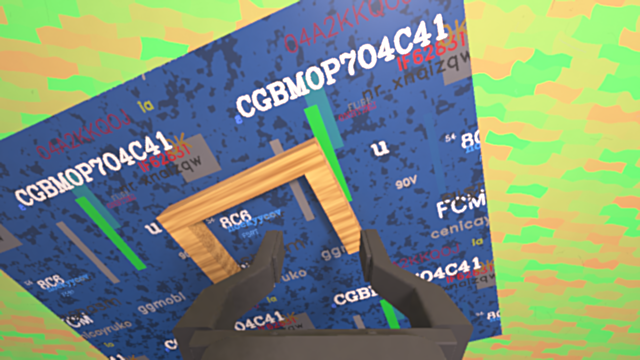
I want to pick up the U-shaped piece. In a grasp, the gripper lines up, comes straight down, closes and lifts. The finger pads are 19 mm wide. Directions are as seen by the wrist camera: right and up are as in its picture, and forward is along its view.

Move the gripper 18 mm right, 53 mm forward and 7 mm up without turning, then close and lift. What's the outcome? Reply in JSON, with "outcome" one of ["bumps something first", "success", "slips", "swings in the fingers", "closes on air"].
{"outcome": "success"}

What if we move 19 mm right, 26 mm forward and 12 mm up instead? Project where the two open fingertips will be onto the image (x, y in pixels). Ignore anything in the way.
(314, 216) and (379, 216)

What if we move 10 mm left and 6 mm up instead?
(268, 233) and (343, 232)

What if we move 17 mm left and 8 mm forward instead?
(260, 239) and (332, 238)
